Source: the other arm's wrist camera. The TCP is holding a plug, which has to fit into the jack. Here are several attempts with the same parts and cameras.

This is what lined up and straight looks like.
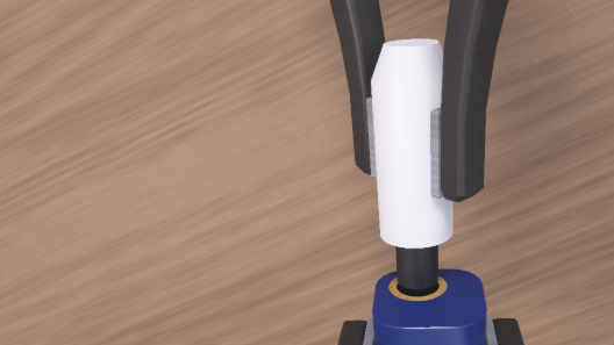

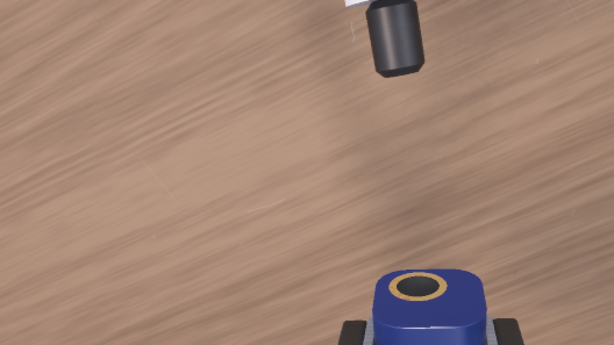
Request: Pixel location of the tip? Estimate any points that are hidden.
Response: x=401, y=74
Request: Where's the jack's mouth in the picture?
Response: x=417, y=286

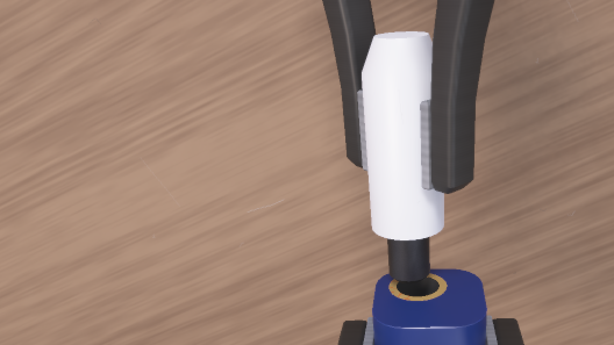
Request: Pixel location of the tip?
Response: x=409, y=276
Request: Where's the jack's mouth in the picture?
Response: x=417, y=286

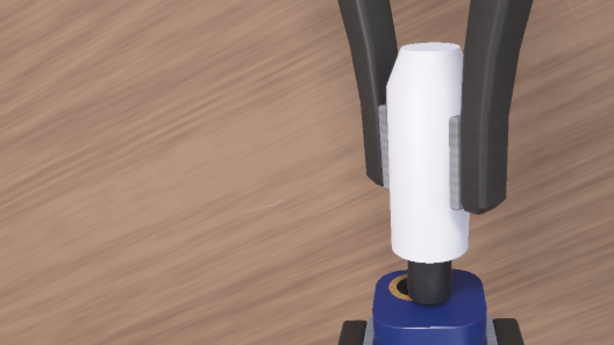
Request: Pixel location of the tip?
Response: x=429, y=298
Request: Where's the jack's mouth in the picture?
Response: x=417, y=286

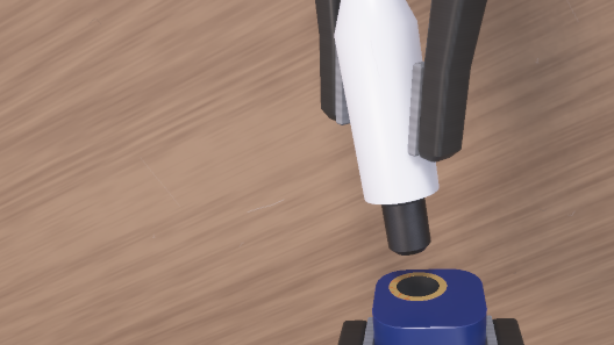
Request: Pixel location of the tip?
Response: x=410, y=249
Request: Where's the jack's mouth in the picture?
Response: x=417, y=286

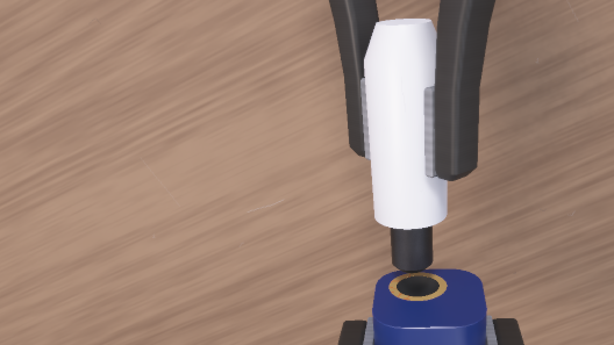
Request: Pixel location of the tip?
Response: x=412, y=266
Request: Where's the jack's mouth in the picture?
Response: x=417, y=286

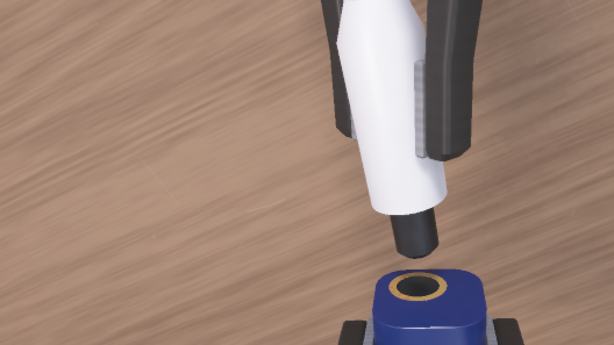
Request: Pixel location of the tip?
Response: x=418, y=251
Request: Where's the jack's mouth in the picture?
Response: x=417, y=286
